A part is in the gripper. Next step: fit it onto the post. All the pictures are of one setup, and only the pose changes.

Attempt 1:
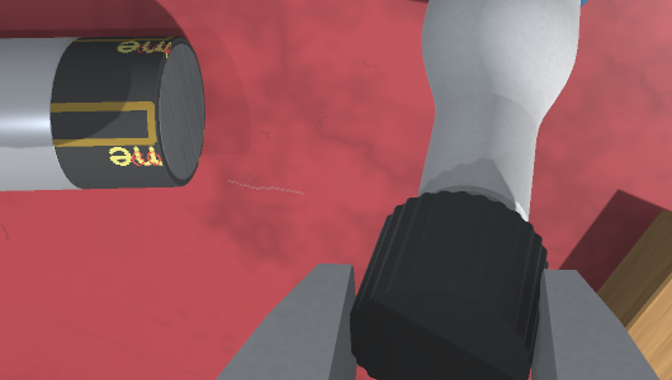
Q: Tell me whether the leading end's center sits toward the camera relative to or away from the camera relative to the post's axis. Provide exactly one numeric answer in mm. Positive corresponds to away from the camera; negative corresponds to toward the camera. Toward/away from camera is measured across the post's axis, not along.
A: -3.0
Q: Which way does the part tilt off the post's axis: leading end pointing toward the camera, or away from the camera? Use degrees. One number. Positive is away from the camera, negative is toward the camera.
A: 4
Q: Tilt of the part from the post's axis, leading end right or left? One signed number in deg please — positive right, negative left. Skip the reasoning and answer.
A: 5
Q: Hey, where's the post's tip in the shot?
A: (470, 222)

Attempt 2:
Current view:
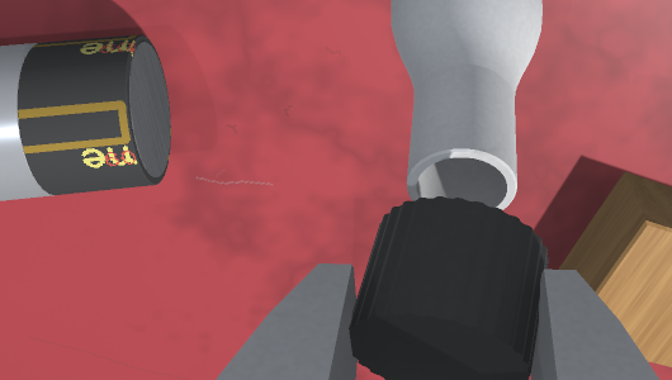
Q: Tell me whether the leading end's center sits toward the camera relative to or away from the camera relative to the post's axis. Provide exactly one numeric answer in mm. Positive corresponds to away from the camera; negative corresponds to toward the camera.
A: -4.6
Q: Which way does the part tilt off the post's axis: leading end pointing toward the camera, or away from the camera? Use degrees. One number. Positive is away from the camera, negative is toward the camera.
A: -7
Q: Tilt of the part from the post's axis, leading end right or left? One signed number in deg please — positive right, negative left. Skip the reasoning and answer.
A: 10
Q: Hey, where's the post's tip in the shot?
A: (462, 188)

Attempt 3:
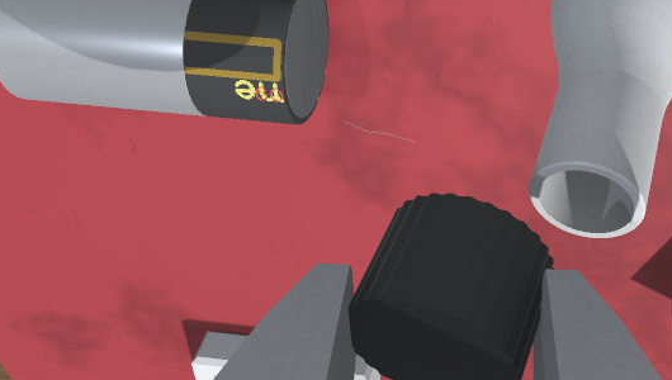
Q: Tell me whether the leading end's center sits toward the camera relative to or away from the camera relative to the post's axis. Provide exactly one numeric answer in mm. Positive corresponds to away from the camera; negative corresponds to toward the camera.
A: 2.1
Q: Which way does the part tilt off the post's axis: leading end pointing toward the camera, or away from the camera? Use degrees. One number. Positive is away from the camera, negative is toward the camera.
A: 0
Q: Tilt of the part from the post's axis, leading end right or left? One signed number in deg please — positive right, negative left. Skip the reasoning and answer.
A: 3
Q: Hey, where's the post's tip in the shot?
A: (585, 202)
